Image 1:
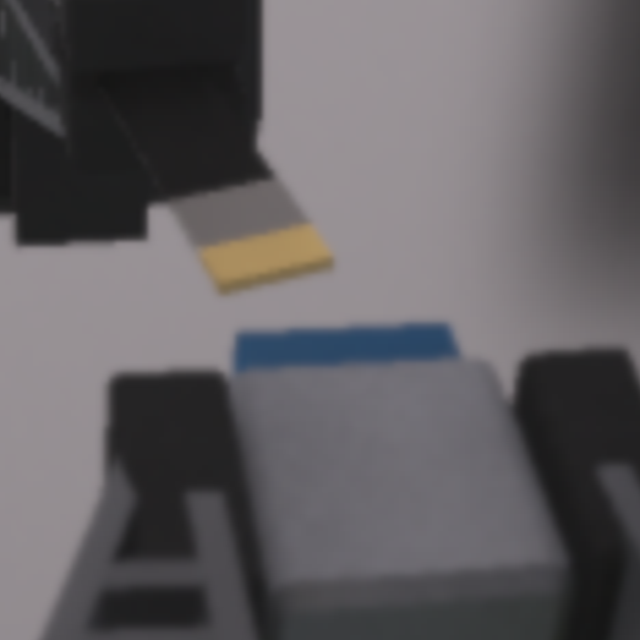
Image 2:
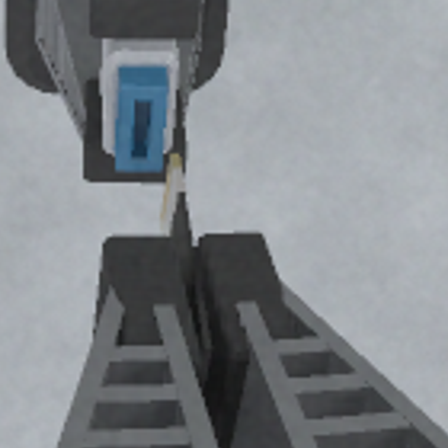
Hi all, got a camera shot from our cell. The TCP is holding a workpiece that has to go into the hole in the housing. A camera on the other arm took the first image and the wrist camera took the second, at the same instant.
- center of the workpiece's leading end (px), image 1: (277, 276)
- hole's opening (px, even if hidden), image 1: (338, 363)
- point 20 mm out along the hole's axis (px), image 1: (288, 181)
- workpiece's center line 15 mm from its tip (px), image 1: (201, 157)
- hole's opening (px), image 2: (141, 131)
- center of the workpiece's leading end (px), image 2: (169, 185)
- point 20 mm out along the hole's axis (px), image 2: (146, 235)
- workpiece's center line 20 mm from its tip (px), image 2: (182, 269)
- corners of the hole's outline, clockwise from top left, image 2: (135, 101), (151, 101), (147, 160), (131, 160)
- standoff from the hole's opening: 13 mm
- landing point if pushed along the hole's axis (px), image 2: (164, 120)
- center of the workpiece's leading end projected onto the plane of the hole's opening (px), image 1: (308, 401)
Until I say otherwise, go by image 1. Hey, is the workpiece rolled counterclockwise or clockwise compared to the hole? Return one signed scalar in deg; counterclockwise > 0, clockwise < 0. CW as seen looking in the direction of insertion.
-5
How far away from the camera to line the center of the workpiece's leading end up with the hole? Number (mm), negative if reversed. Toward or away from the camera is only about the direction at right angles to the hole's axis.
-2
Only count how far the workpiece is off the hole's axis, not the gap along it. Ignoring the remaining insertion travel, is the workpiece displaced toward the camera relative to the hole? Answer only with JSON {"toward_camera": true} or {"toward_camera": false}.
{"toward_camera": false}
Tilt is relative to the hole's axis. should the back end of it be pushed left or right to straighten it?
right
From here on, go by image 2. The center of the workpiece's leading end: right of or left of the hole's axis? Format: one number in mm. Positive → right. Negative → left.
3
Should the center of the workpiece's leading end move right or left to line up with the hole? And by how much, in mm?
3 mm left
